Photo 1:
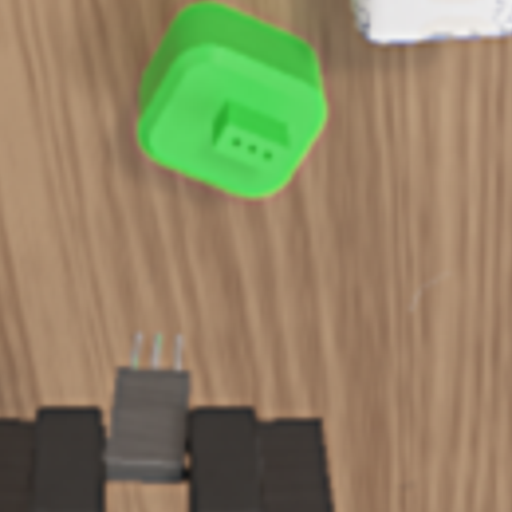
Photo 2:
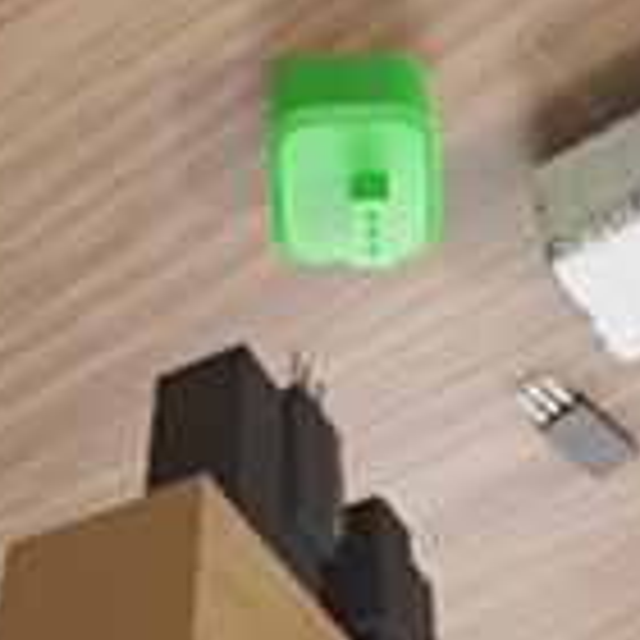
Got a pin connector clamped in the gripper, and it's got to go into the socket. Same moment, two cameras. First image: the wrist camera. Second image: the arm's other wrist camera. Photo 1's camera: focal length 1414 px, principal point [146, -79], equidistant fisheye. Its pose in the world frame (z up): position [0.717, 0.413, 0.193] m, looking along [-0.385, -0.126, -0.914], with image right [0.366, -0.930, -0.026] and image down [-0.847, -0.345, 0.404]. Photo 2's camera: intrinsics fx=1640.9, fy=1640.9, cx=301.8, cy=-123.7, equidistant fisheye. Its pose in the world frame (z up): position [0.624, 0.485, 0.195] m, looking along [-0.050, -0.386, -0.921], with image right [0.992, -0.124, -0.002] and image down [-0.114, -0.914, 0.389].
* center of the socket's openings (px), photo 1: [251, 149]
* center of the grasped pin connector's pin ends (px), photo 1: [157, 336]
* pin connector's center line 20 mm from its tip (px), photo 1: [146, 449]
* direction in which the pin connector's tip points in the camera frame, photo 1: [0.07, -0.38, 0.92]
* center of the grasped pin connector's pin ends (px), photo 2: [307, 367]
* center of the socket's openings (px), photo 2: [372, 233]
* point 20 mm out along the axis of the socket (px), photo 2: [377, 331]
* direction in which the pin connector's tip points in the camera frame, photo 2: [0.00, -0.35, 0.94]
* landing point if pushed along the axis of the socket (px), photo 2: [307, 169]
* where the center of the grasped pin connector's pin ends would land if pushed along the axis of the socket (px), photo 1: [162, 163]

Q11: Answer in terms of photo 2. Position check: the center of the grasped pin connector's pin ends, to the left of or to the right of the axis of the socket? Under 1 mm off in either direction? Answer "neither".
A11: left

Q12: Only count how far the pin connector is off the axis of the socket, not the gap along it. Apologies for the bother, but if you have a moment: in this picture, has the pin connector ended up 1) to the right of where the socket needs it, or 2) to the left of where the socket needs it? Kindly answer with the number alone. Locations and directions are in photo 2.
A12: 2

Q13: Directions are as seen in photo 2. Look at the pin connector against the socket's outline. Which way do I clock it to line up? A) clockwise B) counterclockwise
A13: A

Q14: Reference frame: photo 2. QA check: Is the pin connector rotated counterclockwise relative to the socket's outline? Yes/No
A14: Yes

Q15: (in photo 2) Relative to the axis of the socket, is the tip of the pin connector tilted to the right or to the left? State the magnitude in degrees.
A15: Can't tell exactly from this view: somewhere between 6° left and 29° right. A closer look or another angle would help.

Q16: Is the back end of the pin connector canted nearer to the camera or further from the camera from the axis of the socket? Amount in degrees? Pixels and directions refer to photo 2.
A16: Unclear from this view: probably between 14° nearer and 21° further. I'd look again from closer, or from another side.

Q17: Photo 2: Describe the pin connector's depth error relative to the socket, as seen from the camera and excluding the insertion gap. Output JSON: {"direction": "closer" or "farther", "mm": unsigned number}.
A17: {"direction": "closer", "mm": 10}

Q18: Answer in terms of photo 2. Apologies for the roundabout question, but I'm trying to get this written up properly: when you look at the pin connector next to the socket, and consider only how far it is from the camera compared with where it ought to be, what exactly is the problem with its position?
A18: It's too close to the camera

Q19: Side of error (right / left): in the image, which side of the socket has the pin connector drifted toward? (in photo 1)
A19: Left

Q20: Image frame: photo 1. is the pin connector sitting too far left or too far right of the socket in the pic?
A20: too far left

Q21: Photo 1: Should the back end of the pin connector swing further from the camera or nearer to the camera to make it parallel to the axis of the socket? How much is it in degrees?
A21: further, 1°
